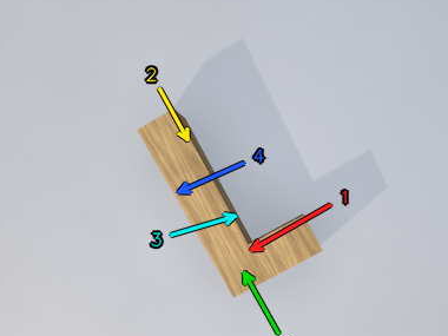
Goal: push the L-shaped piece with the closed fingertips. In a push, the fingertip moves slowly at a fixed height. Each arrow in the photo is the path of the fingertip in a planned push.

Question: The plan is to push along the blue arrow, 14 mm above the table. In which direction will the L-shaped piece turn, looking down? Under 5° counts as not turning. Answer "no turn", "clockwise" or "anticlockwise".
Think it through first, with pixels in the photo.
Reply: The push goes from (243, 163) to (179, 191).
In the photo, it goes mostly left.
The center of mass is at (229, 217).
The push's line passes above the center of mass.
Pushing left, above the center of mass, turns it counterclockwise.
Answer: anticlockwise
